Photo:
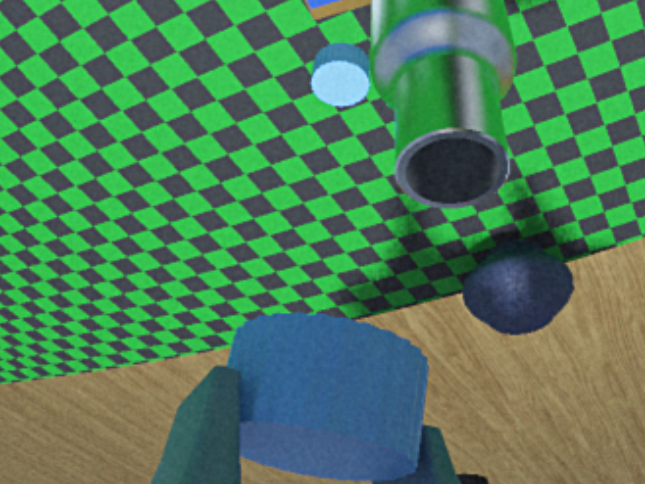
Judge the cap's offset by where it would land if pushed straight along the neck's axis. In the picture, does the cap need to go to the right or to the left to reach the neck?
It needs to go to the right.
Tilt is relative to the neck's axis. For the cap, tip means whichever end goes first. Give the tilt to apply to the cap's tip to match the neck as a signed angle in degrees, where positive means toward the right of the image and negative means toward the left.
-6°
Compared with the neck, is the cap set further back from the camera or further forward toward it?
Further forward
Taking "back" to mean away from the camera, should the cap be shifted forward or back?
back
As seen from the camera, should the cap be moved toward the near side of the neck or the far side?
far
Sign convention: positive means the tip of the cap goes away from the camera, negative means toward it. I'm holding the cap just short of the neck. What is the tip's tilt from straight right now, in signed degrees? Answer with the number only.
-6
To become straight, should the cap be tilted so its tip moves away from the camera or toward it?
It should be tilted so its tip moves away from the camera.
